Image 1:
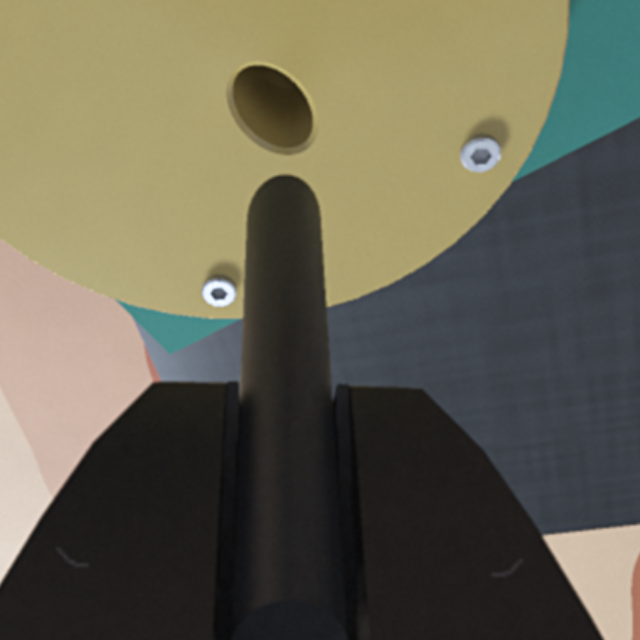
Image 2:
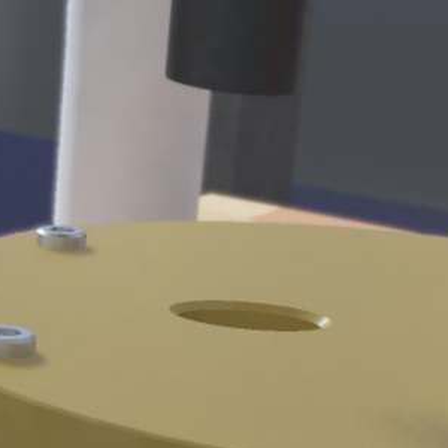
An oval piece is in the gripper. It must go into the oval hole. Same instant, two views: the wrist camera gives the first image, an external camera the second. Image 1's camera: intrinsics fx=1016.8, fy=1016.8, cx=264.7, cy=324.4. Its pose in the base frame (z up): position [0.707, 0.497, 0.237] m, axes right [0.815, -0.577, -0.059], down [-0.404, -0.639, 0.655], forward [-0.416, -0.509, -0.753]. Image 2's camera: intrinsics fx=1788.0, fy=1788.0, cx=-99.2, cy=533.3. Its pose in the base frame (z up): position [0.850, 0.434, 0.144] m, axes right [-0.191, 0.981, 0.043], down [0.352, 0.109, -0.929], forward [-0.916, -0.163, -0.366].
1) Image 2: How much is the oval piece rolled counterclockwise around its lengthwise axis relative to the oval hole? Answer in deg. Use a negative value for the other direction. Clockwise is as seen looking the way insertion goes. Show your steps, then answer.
Across its tip, its midline runs from [173, 71] to [290, 94]
Matched to the oval hole, that would run from [156, 78] to [305, 87]
So it's rolled about 37° clockwise
=> -37

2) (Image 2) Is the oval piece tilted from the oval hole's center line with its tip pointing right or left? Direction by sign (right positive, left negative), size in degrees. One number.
0
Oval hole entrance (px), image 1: [272, 110]
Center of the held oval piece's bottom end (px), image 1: [283, 222]
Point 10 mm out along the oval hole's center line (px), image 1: [269, 143]
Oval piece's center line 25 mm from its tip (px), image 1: [285, 337]
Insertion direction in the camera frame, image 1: [0.06, -0.65, 0.75]
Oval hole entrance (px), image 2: [249, 315]
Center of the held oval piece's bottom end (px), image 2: [230, 82]
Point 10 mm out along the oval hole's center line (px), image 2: [260, 224]
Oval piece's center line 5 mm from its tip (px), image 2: [235, 33]
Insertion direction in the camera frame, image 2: [-0.04, 0.93, 0.37]
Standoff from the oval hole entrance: 24.6 mm
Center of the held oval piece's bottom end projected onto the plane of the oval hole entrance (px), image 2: [205, 311]
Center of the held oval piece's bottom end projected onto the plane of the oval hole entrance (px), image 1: [290, 132]
